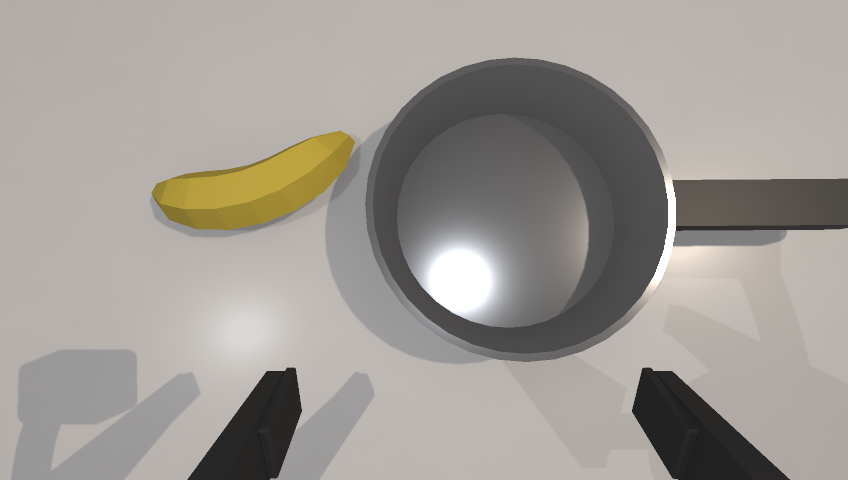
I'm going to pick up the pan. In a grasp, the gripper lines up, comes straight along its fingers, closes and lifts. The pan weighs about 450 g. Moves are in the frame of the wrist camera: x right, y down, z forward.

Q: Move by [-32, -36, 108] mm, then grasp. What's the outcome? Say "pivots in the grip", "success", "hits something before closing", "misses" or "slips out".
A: pivots in the grip

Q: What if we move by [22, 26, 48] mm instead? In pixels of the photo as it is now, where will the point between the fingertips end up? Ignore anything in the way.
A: [515, 413]

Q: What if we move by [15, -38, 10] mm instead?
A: [520, 231]

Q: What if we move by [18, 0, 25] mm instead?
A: [519, 358]

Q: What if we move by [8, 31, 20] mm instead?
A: [486, 472]

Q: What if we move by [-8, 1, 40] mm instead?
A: [430, 350]

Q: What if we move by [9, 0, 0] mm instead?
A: [506, 389]

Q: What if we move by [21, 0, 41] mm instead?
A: [516, 345]

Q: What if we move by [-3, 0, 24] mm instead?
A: [449, 359]
